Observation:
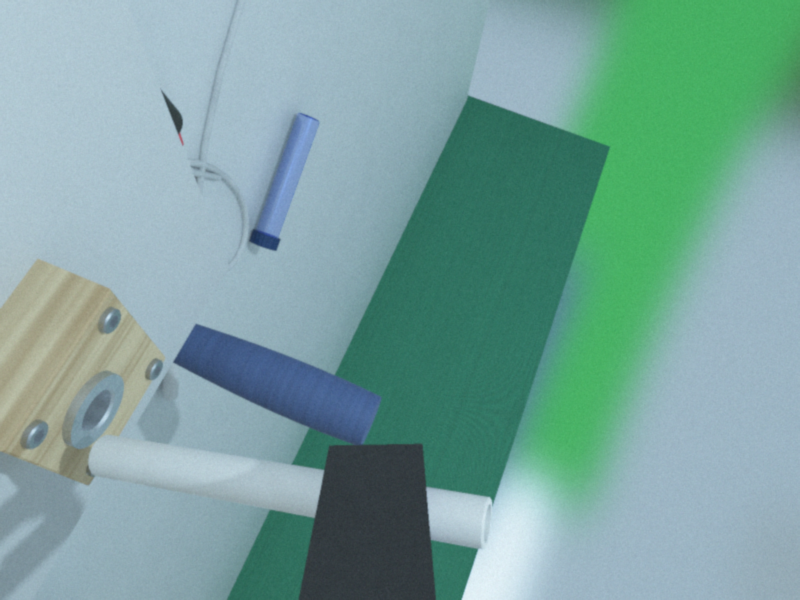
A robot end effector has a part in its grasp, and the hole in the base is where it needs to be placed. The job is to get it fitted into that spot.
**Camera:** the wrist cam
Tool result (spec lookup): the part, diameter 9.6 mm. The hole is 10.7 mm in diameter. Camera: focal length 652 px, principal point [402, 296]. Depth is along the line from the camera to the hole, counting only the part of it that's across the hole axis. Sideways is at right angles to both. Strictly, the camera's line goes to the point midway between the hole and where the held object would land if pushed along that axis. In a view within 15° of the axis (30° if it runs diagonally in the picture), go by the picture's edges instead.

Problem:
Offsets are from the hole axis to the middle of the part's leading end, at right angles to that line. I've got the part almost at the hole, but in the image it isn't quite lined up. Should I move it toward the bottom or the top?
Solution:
top
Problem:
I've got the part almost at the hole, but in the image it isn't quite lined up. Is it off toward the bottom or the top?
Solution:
bottom
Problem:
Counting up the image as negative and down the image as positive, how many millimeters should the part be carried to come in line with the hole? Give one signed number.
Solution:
-8.6 mm
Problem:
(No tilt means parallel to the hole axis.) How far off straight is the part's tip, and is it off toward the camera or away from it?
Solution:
18°, away from the camera
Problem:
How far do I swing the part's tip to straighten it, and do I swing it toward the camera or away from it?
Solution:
18°, toward the camera
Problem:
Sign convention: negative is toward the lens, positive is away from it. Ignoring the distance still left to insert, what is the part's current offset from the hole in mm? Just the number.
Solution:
-1.8
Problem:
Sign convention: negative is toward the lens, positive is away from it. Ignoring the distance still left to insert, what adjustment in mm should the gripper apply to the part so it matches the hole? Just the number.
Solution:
1.8
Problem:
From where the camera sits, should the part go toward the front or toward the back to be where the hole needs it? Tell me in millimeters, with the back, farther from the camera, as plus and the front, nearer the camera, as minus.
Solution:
+1.8 mm
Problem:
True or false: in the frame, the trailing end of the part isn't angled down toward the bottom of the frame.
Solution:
True
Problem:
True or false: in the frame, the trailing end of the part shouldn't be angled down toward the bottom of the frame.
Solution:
False
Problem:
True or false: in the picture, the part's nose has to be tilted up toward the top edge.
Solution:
True
